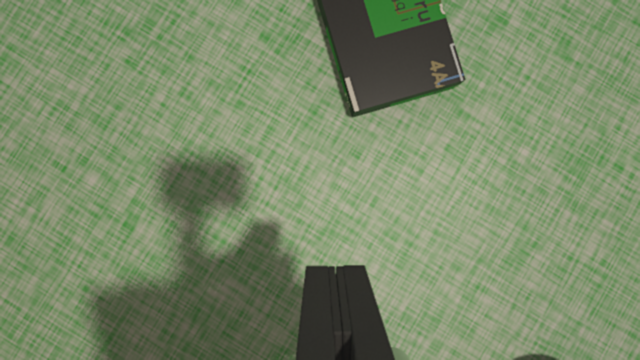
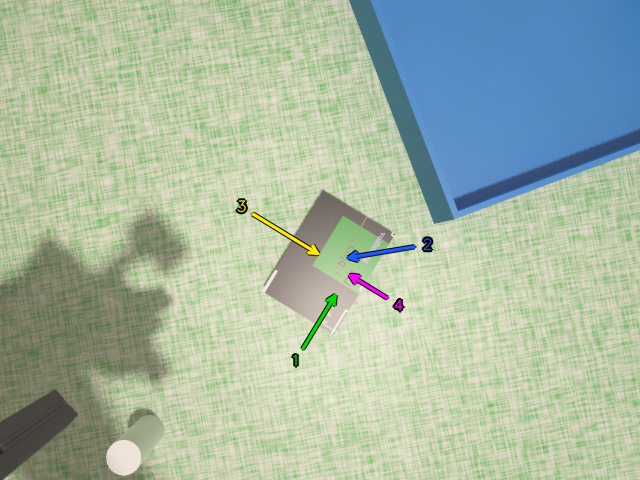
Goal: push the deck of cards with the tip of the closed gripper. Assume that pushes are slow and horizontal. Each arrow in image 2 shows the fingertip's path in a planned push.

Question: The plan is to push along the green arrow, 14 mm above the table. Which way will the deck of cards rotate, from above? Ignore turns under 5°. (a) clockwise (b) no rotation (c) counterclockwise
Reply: c
